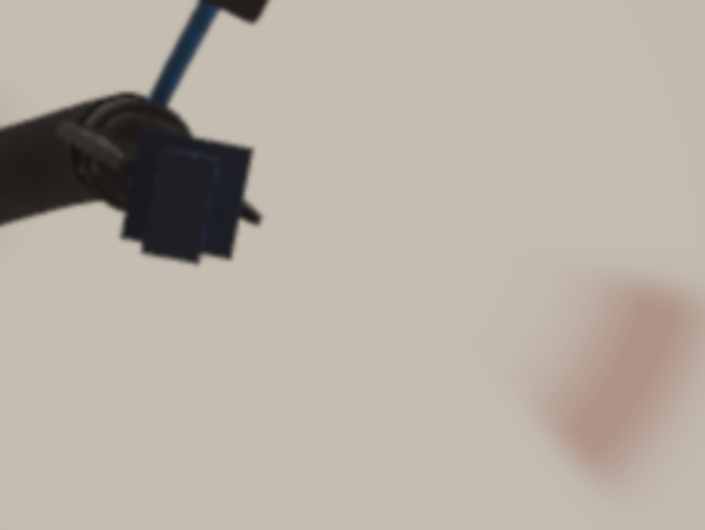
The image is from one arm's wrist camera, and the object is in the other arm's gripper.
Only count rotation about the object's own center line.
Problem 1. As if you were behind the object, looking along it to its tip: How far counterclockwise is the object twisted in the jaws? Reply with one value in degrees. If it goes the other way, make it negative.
-12.2
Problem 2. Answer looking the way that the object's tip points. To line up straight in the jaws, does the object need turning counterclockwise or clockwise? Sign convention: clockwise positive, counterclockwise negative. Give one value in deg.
-12.2
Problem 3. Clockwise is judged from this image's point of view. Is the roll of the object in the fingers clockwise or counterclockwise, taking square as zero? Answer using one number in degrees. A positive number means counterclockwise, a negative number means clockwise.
12.2
